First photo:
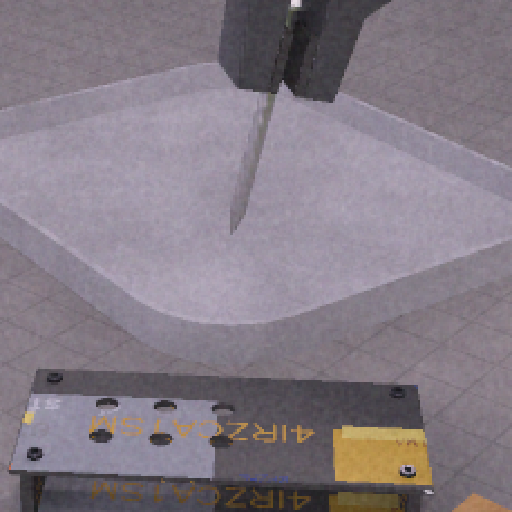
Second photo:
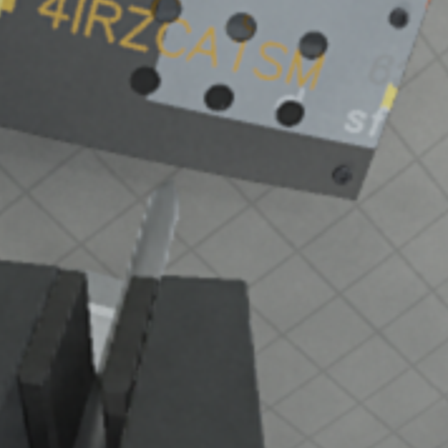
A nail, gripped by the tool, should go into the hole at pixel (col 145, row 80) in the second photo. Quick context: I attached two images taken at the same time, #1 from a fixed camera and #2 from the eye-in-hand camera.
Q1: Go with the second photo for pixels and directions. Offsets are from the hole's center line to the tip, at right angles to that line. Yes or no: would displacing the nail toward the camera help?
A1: No
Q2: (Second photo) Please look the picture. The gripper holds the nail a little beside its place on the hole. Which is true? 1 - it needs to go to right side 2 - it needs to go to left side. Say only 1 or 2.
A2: 2
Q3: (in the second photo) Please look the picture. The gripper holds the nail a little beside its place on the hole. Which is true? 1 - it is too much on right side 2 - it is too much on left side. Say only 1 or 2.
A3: 1
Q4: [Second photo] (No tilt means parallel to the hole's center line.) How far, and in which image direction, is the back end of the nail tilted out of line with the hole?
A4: 12.4° to the left
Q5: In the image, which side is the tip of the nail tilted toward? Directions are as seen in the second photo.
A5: Right
